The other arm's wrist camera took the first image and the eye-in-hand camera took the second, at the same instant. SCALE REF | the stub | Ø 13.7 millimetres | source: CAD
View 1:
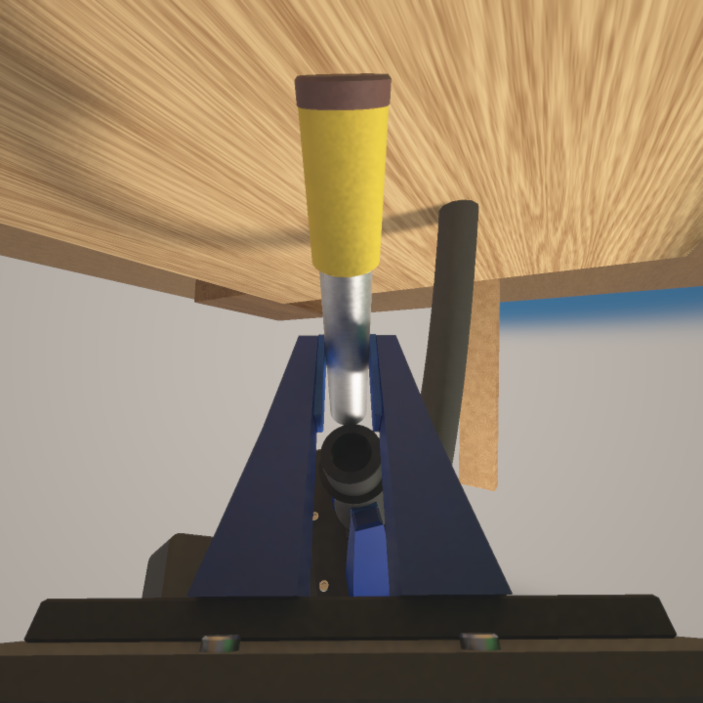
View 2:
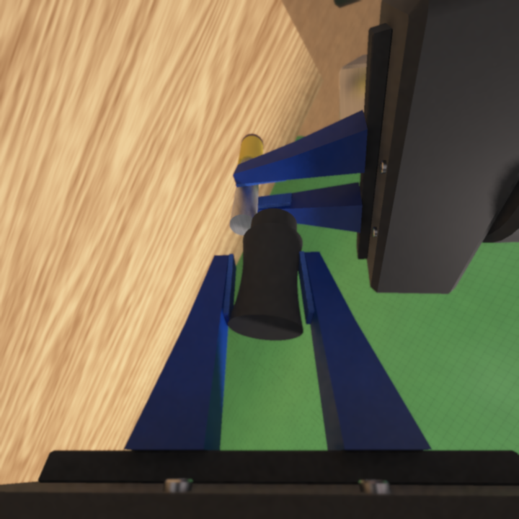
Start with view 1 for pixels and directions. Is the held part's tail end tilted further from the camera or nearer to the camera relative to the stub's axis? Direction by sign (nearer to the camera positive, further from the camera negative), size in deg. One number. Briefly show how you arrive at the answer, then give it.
Leading end at (351, 451)
50 mm back along its center line: (363, 499)
If it were straight, that would be at (351, 510)
The difference has a component of 10.9 px further from the camera
At about 2.23 px/mm, that's 10.9 / 2.23 = 4.9 mm
Its tail end leans asin(4.9 / 50) = 6° that way, so its leading end points nearer to the camera
Answer: -6

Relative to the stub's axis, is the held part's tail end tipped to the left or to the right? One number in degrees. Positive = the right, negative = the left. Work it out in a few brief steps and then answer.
Leading end at (351, 451)
50 mm back along its center line: (363, 499)
If it were straight, that would be at (351, 510)
The difference has a component of 11.6 px to the right
At about 2.18 px/mm, that's 11.6 / 2.18 = 5.3 mm
Its tail end leans asin(5.3 / 50) = 6° that way, so its leading end points to the left
Answer: 6

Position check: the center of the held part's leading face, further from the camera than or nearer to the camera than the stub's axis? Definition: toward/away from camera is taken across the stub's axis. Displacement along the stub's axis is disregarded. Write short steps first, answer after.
View 1: leading end at (351, 451), stub at (348, 410)
View 2: leading end at (273, 224), stub at (243, 225)
Let g be the gap along the axis, d the offset away from view 1's camera, and s the offset to the right in view 1
s ≈ 0.8 mm
In view 1 it looks 14.2 mm out along the axis: 0.61 g - 0.79 d = 14.2
In view 2 it looks -2.2 mm out along the axis: 0.64 g + 0.29 d + 0.71 s = -2.2
Solving: g = 2.8 mm, d = -15.8 mm
Answer: Nearer
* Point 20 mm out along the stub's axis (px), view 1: (348, 440)
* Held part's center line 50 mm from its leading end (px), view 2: (265, 324)
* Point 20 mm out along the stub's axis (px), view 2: (239, 254)
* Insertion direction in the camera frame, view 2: [0.04, -0.75, 0.66]
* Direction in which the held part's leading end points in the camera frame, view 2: [0.10, -0.82, 0.56]
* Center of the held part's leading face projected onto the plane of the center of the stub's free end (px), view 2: (273, 221)
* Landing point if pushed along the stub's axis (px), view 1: (351, 447)
